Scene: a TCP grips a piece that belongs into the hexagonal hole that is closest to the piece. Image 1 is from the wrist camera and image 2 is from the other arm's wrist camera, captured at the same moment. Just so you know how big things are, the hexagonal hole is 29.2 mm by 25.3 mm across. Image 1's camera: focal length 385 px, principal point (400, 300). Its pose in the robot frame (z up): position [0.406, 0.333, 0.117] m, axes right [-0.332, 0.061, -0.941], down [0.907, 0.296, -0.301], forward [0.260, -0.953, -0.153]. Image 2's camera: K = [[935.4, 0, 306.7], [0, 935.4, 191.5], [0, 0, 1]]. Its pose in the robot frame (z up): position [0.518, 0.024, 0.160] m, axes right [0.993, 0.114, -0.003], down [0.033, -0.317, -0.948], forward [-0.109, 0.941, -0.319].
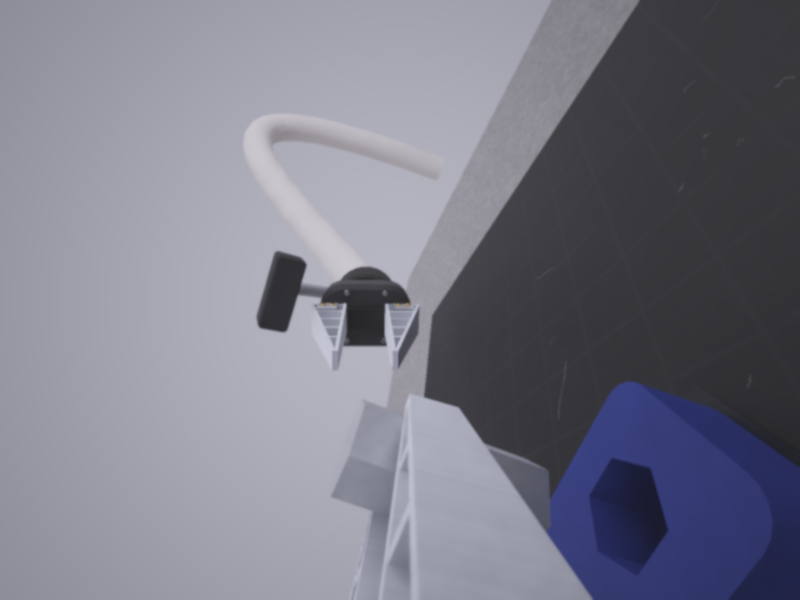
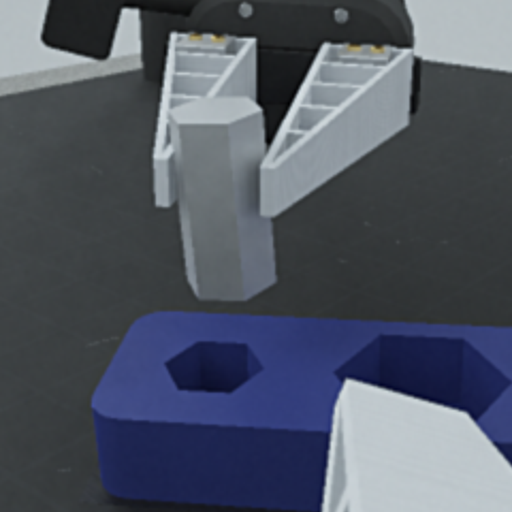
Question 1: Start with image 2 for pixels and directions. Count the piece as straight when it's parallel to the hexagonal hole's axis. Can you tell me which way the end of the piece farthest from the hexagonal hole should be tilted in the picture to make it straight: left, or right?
Right
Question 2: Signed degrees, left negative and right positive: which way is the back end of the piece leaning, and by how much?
-3°
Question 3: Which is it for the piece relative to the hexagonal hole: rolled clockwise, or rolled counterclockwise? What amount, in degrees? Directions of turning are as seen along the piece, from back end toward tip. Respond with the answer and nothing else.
Clockwise, 3°
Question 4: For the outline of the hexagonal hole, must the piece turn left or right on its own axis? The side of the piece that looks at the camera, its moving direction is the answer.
Right
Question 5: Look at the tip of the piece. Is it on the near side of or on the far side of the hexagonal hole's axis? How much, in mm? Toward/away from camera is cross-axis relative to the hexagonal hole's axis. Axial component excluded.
Far side, 0.7 mm
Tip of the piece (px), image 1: (524, 506)
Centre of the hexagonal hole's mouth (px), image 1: (623, 510)
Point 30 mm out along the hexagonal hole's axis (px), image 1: (519, 478)
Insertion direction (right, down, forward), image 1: [0.94, 0.32, 0.08]
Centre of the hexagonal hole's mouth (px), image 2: (213, 365)
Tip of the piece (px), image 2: (231, 280)
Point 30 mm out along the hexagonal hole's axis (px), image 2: (208, 272)
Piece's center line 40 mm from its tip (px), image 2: (217, 143)
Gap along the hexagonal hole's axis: 26.6 mm
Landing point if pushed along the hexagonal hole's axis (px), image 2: (235, 363)
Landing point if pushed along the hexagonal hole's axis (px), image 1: (616, 534)
